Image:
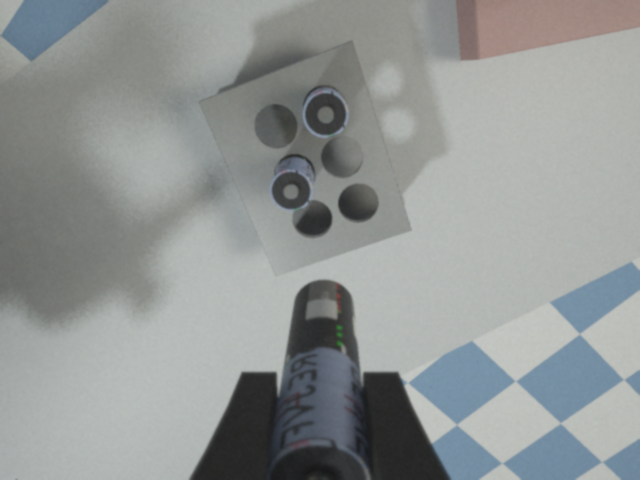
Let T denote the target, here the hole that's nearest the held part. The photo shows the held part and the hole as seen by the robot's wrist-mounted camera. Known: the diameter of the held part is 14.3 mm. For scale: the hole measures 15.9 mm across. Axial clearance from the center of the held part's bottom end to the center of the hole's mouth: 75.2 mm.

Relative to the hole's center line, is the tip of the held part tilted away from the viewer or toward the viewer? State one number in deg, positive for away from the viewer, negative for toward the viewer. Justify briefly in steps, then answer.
If it were straight, the held part would be seen about 29° from end-on
It's seen about 28° from end-on
Its rear end leans 29 - 28 = 1° toward the viewer, so its tip points away from the viewer
So: 1
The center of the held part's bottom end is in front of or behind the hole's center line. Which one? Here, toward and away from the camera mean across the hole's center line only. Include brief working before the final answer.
Tip at [323, 306], hole at [312, 219]
Gap along the axis ≈ 75.2 mm
Pushed straight in, it lands at [322, 211]
Its miss has a component of 7.9 px toward the viewer
Scale that way ≈ 2.43 px/mm
Offset = 7.9 / 2.43 = 3.3 mm
So: in front
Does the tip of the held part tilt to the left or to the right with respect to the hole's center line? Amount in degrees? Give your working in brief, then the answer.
Tip at [323, 306]
30 mm back along its center line: [321, 387]
If it were straight, that would be at [325, 389]
The difference has a component of 4.1 px to the left
At about 5.71 px/mm, that's 4.1 / 5.71 = 0.7 mm
Its rear end leans asin(0.7 / 30) = 1° that way, so its tip points to the right
So: right, 1°
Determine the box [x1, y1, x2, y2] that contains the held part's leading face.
[293, 278, 353, 332]
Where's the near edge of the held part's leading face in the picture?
[324, 278]
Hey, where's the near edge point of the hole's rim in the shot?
[312, 200]
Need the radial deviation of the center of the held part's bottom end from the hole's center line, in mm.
5.0 mm
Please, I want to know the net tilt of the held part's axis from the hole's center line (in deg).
2°
